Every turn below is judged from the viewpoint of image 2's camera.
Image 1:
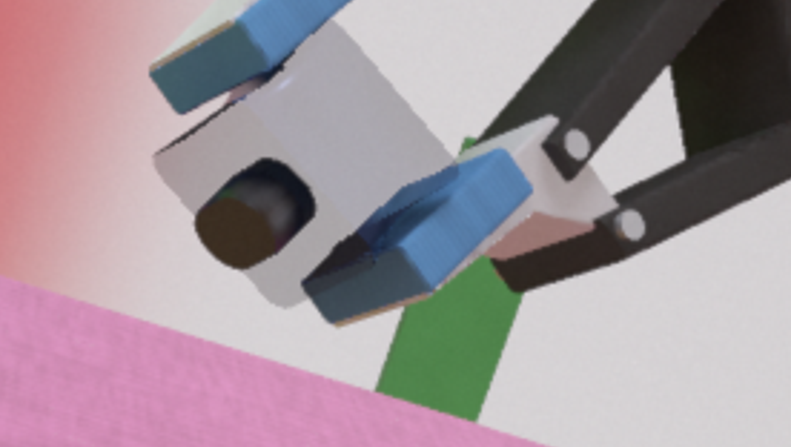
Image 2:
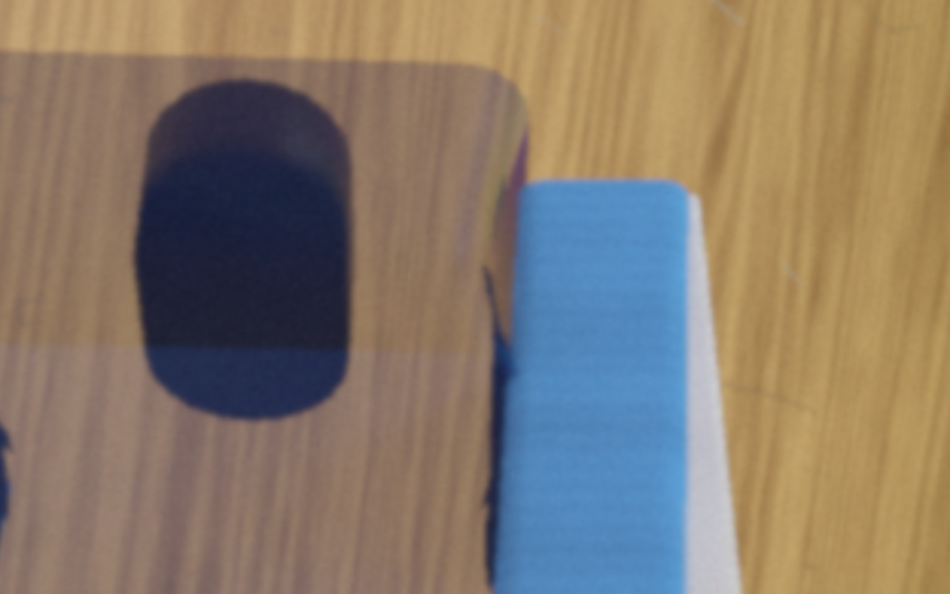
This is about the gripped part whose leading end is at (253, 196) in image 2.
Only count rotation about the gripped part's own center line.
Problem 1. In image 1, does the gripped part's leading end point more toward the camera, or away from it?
Toward
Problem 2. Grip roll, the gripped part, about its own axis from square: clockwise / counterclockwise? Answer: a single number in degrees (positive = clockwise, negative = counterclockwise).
5
